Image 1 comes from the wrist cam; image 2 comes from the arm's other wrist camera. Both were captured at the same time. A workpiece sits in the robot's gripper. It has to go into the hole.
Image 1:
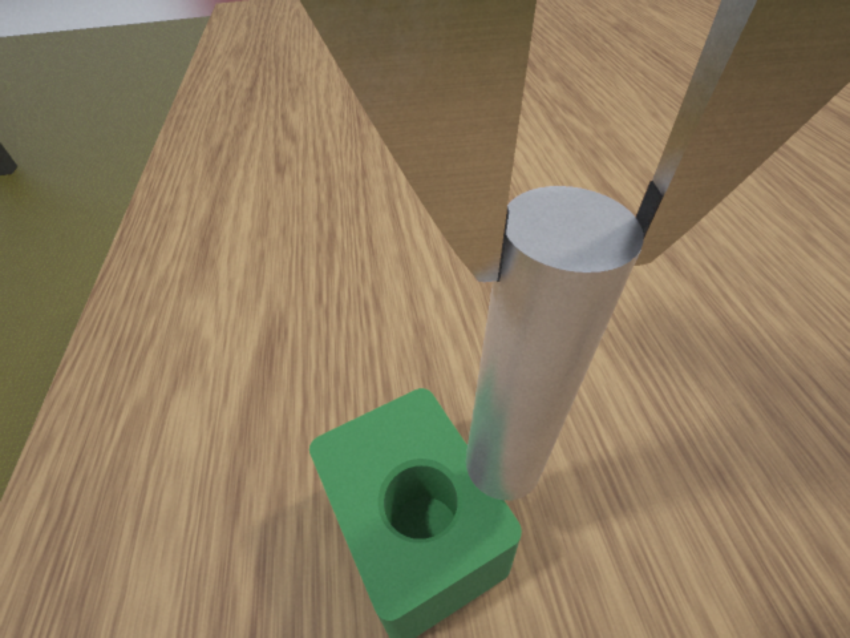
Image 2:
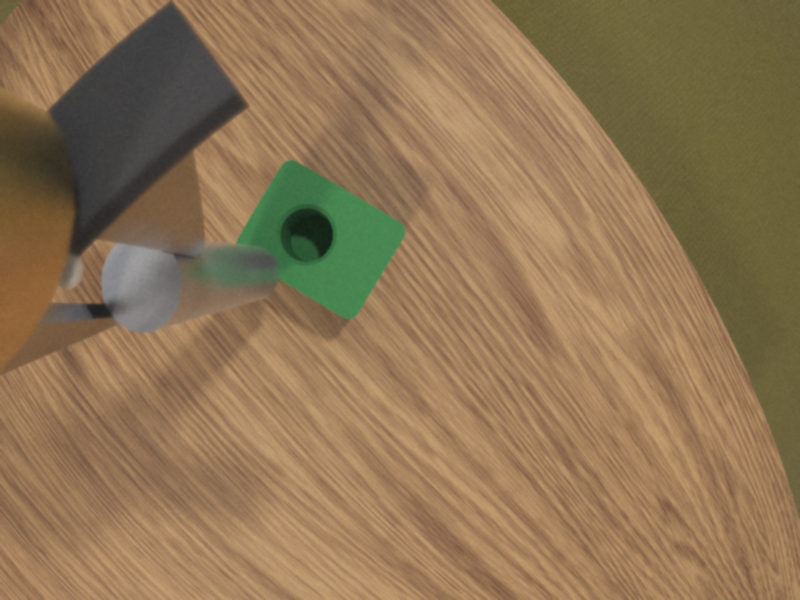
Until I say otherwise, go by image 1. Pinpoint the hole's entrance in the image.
[420, 498]
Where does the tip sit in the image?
[503, 463]
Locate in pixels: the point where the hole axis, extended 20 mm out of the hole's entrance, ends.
[417, 475]
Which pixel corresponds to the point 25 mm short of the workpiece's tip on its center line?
[513, 428]
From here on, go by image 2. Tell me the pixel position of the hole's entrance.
[305, 234]
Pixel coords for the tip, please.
[252, 273]
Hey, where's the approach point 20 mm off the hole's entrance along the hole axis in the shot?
[299, 231]
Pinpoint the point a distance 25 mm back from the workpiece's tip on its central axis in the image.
[235, 274]
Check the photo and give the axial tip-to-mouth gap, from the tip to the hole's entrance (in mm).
18
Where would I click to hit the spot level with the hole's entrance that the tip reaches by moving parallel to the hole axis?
[261, 272]
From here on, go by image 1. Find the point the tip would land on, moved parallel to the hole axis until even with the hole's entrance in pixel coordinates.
[499, 484]
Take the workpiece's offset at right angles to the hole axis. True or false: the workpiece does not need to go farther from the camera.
True
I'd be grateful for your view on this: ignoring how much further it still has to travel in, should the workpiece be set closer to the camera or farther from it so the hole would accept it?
closer
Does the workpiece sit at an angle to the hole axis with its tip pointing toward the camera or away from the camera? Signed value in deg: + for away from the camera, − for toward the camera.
0.6
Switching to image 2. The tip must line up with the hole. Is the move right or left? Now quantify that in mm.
24 mm right
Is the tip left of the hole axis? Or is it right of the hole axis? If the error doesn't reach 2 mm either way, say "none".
left
